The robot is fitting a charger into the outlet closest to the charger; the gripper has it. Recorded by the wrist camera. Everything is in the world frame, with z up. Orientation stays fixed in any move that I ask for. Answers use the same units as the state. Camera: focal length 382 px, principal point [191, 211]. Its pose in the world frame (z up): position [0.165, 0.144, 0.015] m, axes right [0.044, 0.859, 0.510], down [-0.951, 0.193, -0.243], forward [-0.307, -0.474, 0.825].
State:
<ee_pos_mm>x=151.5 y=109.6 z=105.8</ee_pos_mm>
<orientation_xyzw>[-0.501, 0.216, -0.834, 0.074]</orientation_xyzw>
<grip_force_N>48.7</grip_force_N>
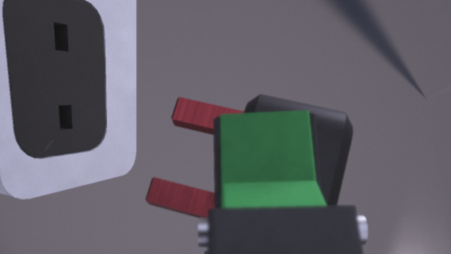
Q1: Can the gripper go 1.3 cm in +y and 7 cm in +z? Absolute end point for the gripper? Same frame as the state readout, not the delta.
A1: x=151.5 y=122.6 z=175.8
